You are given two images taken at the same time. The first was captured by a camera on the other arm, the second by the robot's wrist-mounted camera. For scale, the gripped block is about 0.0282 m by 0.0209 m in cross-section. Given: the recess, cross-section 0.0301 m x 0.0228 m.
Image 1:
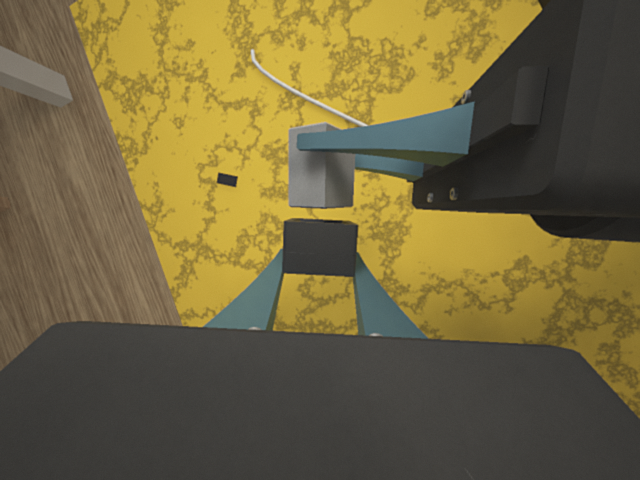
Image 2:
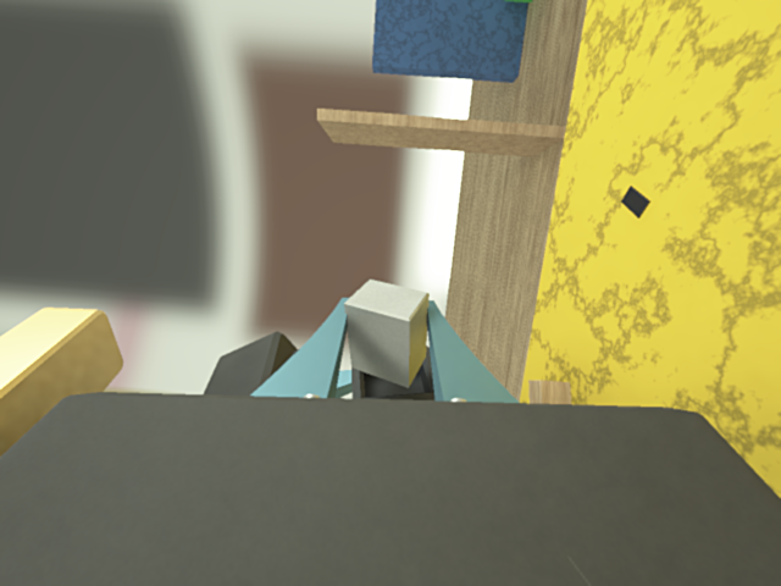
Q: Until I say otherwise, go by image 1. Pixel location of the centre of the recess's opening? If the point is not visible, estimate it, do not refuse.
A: [321, 220]

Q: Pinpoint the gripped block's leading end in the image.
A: [322, 207]

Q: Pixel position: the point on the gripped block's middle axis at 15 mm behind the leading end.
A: [323, 177]

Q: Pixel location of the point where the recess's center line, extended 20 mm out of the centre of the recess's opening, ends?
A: [323, 182]

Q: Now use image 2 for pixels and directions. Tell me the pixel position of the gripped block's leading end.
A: [389, 362]

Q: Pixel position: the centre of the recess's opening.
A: [395, 372]

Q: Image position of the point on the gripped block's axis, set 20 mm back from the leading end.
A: [388, 329]

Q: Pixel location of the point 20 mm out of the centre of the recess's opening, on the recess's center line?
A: [396, 341]

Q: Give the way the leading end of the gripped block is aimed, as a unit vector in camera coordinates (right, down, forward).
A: [0.02, 0.85, 0.53]

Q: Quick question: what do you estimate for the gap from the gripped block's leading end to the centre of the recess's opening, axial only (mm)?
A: 7.1

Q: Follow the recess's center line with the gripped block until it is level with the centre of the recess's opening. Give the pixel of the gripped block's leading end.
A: [389, 373]

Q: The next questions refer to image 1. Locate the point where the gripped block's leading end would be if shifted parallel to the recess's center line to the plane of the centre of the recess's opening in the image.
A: [321, 221]

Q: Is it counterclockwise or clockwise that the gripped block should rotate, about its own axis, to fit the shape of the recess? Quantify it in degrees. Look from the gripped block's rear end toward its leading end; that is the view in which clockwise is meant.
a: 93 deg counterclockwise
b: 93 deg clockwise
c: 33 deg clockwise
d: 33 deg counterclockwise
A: d

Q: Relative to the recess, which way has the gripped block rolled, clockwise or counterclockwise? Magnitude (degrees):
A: 33 deg clockwise

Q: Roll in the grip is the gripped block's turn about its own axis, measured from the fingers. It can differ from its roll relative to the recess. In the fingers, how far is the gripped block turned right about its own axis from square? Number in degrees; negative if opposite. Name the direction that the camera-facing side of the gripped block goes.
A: -25

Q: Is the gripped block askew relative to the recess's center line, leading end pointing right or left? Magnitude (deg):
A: 2 deg right

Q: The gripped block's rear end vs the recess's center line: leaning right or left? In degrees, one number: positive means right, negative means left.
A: -2

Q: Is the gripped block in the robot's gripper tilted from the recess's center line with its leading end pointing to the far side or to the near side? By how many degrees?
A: 3 deg to the far side

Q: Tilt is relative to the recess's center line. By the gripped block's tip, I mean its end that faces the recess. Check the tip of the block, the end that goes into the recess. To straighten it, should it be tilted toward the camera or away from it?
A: Toward the camera

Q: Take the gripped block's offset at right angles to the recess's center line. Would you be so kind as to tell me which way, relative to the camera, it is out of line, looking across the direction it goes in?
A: Toward the camera

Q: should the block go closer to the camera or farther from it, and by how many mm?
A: farther from the camera, 3.0 mm
